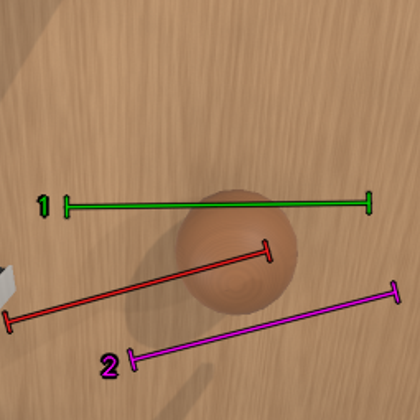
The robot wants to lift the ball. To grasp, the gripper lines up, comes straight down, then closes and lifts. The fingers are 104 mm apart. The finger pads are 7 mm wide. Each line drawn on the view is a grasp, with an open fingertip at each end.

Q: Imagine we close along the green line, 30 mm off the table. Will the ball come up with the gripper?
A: No
